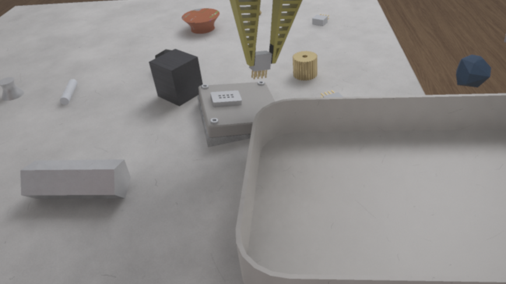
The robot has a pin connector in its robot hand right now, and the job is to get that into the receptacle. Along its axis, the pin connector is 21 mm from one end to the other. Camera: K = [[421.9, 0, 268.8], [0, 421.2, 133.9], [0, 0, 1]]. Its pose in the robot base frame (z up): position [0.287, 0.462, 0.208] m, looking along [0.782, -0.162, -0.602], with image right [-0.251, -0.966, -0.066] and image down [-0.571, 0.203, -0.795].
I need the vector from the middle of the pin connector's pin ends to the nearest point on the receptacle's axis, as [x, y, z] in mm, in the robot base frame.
[14.6, 23.6, 3.3]
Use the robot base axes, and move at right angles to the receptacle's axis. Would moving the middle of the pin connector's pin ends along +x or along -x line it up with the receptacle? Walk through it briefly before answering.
Move right ≈ -26.4 mm, along [-0.22, -0.97, -0.13]
Move farther from the camera ≈ 9.1 mm, along [0.98, -0.21, -0.03]
x: -26.4 × -0.22 + 9.1 × 0.98 = 14.7 mm
So: +x
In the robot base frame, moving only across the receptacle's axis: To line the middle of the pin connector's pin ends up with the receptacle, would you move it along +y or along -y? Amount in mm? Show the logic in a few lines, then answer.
Move right ≈ -26.4 mm, along [-0.22, -0.97, -0.13]
Move farther from the camera ≈ 9.1 mm, along [0.98, -0.21, -0.03]
y: -26.4 × -0.97 + 9.1 × -0.21 = 23.7 mm
So: +y, 23.7 mm
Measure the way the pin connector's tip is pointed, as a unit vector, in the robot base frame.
[-0.10, 0.19, -0.98]
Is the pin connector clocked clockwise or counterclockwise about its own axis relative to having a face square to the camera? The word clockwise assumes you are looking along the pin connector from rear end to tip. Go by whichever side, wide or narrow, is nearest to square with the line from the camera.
counterclockwise
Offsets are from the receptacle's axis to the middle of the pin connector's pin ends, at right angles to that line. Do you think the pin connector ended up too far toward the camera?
Yes
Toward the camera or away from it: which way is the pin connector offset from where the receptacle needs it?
Toward
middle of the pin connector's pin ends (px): (258, 77)
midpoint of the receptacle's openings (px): (226, 96)
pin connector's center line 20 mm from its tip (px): (260, 53)
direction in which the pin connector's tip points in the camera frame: [-0.09, 0.87, 0.48]
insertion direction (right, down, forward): [-0.07, 0.82, 0.57]
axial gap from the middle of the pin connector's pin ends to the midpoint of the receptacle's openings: 23.7 mm
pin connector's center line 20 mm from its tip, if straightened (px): (260, 54)
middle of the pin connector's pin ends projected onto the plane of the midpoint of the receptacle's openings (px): (257, 103)
